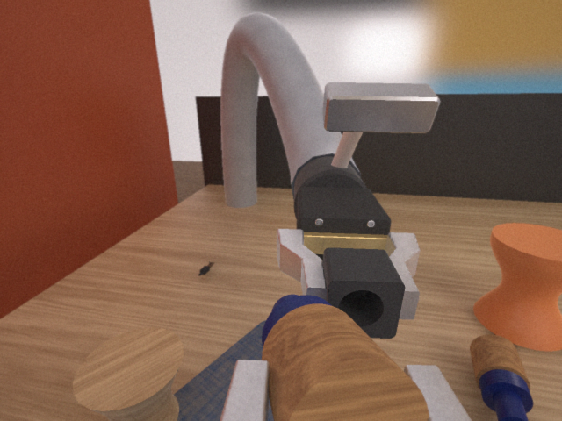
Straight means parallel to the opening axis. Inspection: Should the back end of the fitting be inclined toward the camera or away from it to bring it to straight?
The back end should be inclined 15° away from the camera.
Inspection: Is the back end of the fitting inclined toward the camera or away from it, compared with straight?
The back end is inclined 15° toward the camera.
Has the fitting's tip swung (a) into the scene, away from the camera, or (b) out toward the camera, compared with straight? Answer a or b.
a
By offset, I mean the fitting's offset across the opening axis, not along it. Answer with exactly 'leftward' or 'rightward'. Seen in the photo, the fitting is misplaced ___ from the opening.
leftward
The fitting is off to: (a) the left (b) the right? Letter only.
a
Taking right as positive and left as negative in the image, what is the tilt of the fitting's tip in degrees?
-16°
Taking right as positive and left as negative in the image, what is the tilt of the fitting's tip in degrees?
-16°
